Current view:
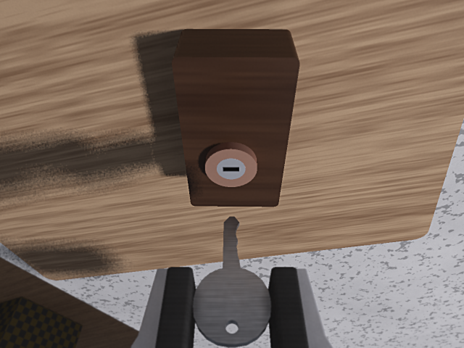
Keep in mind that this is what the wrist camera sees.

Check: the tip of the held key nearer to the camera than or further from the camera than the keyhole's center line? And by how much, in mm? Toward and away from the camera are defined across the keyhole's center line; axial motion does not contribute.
Further, 6.0 mm
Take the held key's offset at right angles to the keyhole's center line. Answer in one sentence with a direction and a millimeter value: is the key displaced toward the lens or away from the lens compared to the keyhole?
It is displaced 6.0 mm away from the lens.
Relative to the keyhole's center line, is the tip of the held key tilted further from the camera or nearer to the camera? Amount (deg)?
0 degrees
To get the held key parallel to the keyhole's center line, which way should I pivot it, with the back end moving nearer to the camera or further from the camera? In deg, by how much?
0 degrees
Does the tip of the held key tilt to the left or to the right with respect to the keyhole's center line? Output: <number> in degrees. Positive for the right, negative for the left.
-1
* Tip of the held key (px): [231, 217]
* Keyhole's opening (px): [231, 169]
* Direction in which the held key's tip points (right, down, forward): [0.00, -0.70, 0.72]
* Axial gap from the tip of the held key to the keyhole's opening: 22.0 mm
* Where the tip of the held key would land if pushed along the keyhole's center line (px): [232, 178]
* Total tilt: 1 degree
